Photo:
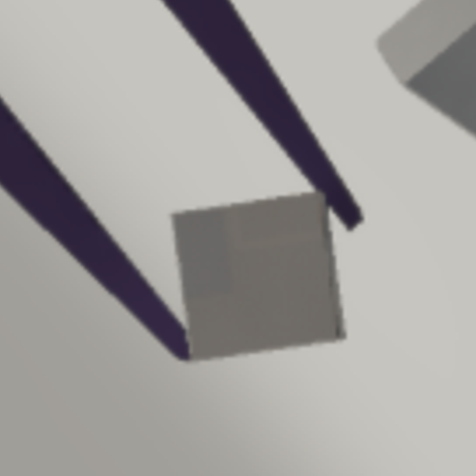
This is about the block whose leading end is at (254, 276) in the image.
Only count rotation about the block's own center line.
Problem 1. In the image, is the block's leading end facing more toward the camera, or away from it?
toward

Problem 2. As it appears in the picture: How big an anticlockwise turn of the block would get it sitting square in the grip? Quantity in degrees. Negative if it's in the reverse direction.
31

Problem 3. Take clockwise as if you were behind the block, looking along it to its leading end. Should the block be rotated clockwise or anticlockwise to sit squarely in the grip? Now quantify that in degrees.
clockwise, 31°

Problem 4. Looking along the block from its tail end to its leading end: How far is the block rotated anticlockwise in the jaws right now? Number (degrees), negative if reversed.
31
